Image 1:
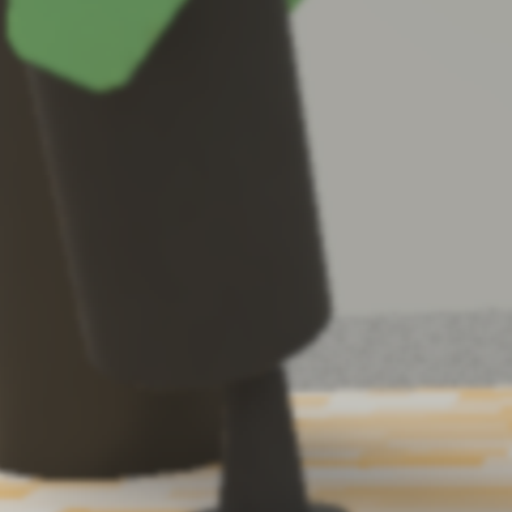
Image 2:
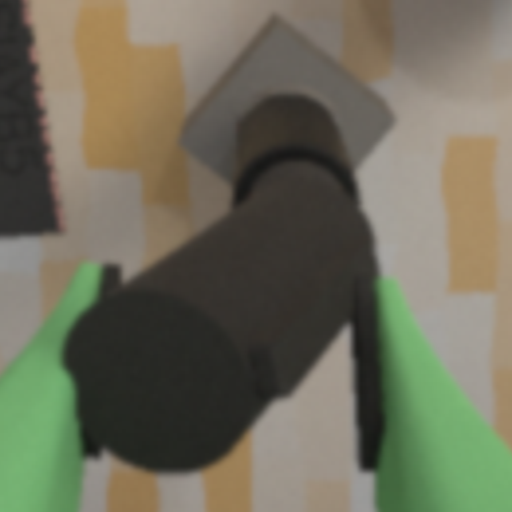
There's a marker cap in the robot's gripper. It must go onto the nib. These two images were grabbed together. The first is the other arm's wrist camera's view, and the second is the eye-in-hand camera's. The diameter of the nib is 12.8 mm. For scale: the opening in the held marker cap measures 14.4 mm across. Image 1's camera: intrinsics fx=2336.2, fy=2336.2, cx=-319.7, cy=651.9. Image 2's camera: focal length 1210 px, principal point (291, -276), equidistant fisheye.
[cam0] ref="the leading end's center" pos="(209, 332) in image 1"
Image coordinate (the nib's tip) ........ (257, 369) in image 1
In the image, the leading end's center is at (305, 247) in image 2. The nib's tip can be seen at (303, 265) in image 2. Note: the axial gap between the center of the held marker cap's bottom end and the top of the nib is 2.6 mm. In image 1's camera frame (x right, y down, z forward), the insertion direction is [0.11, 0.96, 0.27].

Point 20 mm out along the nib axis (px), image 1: (243, 64)
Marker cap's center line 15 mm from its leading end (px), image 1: (172, 124)
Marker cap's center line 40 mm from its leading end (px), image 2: (170, 369)
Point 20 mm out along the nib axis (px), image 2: (311, 328)
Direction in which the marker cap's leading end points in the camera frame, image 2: [0.28, 0.15, 0.95]
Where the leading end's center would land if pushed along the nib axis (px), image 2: (304, 240)
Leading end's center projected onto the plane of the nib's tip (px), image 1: (211, 370)
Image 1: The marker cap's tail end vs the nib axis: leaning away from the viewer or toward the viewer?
Toward
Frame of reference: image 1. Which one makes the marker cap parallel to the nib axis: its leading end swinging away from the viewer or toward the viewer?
Toward
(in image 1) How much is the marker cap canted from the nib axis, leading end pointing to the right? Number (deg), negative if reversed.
6.3
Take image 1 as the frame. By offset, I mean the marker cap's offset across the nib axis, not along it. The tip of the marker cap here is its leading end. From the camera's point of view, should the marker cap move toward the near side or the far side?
Toward the near side.
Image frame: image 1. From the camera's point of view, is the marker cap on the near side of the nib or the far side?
The far side.
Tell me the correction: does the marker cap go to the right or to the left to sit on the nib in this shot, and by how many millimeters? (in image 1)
To the right, 3.0 millimeters
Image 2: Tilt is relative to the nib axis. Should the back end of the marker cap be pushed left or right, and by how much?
Right, 17.8°
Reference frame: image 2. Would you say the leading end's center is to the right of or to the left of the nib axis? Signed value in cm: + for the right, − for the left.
0.05
